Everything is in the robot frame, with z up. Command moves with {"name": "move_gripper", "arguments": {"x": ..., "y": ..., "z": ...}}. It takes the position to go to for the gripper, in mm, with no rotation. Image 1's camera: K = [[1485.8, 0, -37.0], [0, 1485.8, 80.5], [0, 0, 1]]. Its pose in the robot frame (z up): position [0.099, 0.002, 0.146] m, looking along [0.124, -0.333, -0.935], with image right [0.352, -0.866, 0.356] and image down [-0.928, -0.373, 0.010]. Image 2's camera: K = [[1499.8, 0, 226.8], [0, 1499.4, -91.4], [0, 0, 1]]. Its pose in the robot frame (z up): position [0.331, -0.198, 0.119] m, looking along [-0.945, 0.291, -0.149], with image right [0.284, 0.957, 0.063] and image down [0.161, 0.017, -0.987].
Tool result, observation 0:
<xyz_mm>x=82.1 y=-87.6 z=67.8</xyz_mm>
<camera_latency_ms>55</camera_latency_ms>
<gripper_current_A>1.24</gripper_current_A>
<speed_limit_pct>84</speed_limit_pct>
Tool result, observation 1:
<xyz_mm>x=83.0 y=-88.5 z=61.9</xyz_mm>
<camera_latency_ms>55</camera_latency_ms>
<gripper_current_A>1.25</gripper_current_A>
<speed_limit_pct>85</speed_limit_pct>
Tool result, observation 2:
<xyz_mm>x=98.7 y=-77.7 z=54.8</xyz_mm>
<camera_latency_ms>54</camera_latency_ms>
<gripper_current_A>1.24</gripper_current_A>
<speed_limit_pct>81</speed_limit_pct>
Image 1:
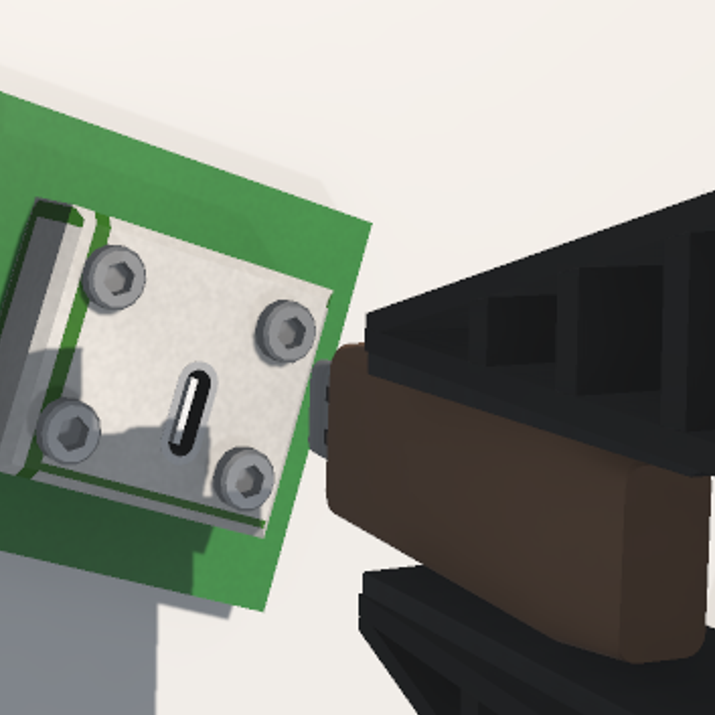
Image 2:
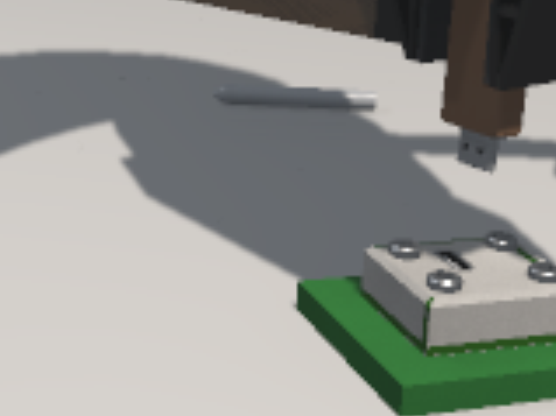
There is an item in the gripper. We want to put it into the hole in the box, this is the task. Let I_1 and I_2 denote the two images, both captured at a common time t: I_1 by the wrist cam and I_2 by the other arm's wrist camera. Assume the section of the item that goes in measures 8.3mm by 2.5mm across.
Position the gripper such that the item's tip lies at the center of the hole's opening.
{"name": "move_gripper", "arguments": {"x": 93.6, "y": -77.8, "z": 35.2}}
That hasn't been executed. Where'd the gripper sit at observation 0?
x=82.1 y=-87.6 z=67.8
